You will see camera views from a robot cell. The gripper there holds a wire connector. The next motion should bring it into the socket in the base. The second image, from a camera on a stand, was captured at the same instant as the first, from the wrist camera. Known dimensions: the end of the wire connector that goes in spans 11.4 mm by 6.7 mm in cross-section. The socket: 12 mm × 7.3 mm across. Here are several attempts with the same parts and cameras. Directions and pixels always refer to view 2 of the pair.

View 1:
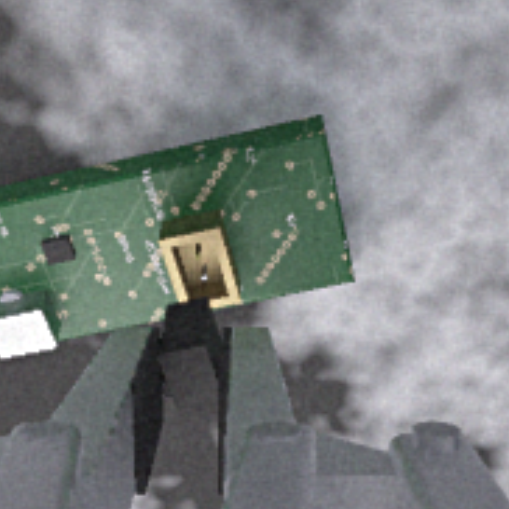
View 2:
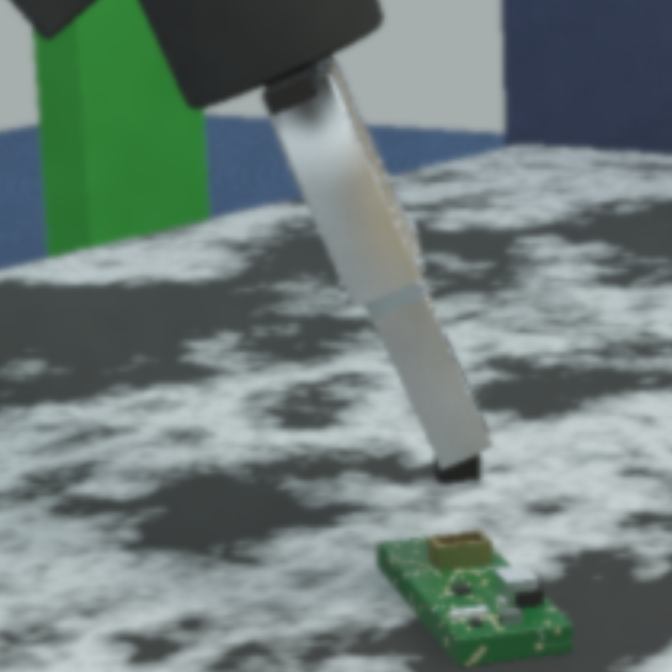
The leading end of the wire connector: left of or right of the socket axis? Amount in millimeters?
0.1 mm right

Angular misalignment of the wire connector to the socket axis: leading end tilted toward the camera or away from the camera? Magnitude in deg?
0 degrees

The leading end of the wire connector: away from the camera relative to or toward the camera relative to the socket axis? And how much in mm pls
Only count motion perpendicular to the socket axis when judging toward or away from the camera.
0.1 mm toward

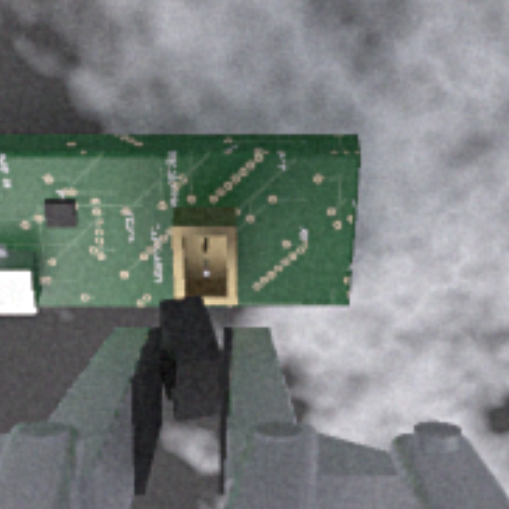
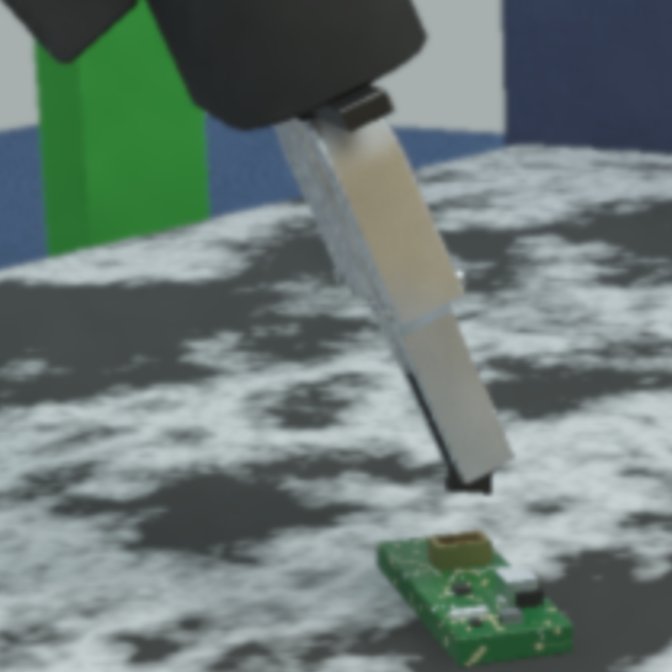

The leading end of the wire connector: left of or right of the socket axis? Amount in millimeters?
2.7 mm right

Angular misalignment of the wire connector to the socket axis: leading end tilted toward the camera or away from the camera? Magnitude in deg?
18 degrees toward

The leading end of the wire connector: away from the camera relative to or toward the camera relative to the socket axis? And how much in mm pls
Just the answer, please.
3.0 mm toward

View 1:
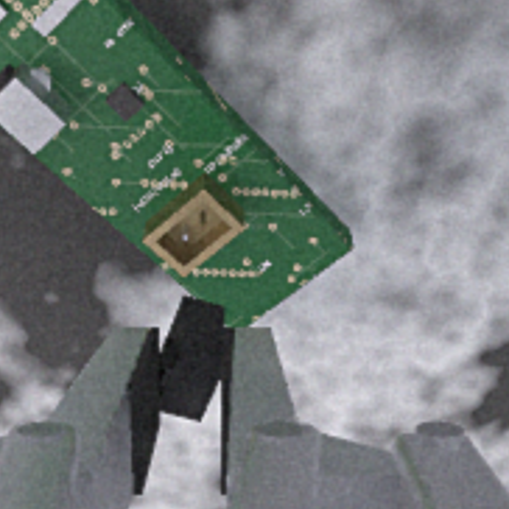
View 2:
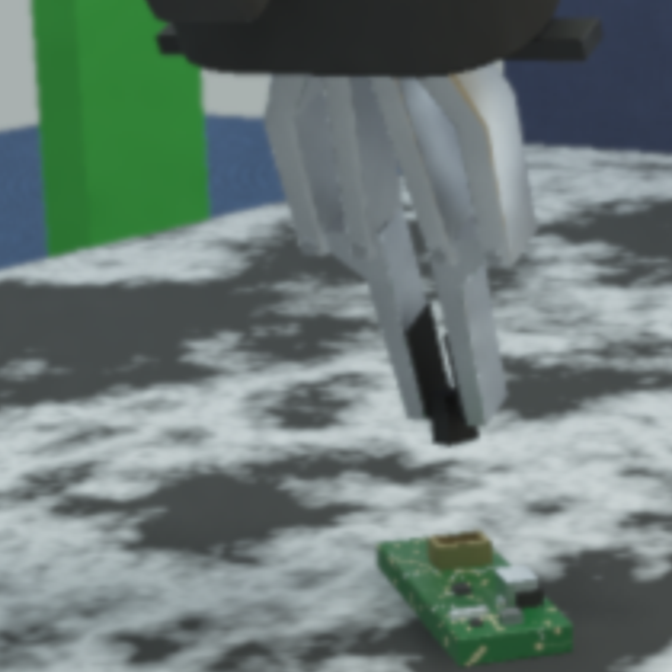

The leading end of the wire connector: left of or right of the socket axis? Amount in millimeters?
0.2 mm left

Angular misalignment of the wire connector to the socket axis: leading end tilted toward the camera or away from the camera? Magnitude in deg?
3 degrees toward

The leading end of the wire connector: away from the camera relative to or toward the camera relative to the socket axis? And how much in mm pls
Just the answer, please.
1.7 mm away

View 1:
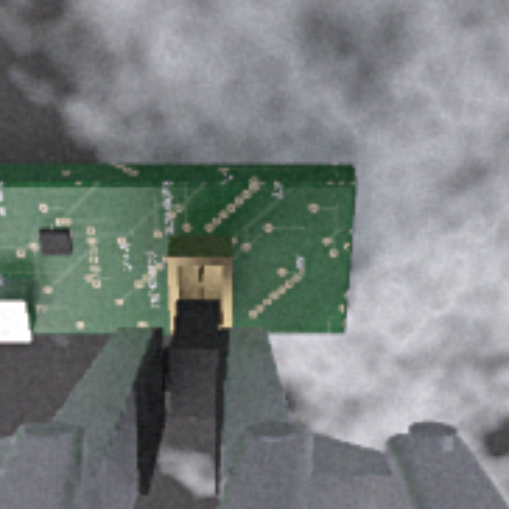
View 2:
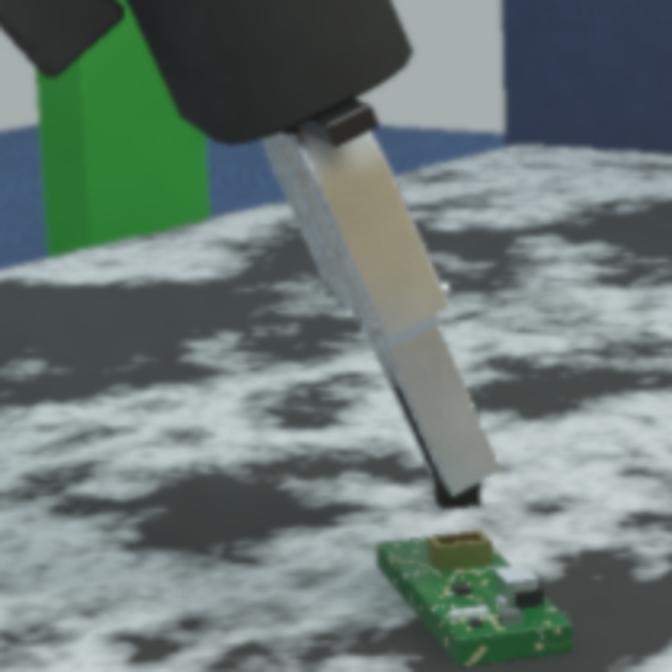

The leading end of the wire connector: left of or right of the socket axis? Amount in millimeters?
0.0 mm

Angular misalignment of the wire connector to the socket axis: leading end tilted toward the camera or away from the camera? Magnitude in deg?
0 degrees

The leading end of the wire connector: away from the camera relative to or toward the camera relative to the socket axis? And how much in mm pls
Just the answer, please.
0.0 mm

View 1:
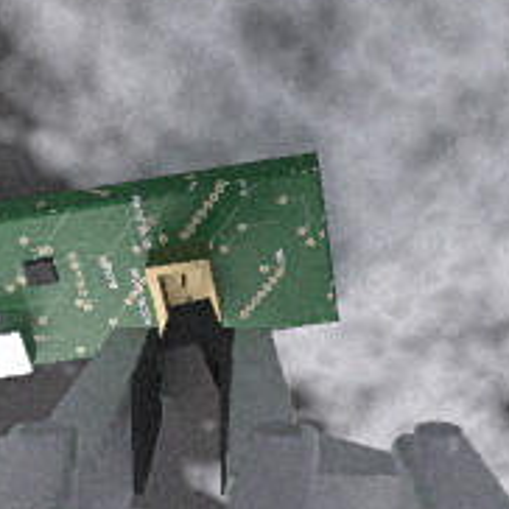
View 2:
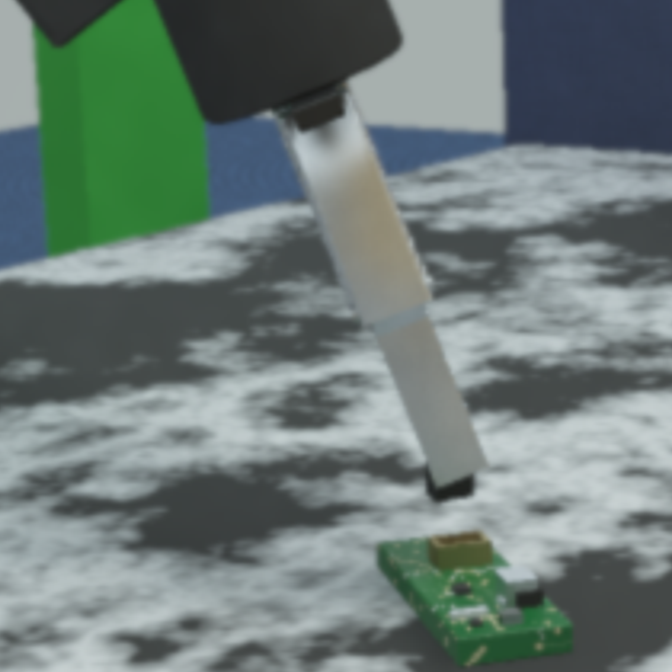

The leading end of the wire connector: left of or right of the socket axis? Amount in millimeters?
2.1 mm left

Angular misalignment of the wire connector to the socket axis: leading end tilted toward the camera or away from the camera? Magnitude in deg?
6 degrees away

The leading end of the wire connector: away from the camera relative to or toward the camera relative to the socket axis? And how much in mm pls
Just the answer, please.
2.9 mm away
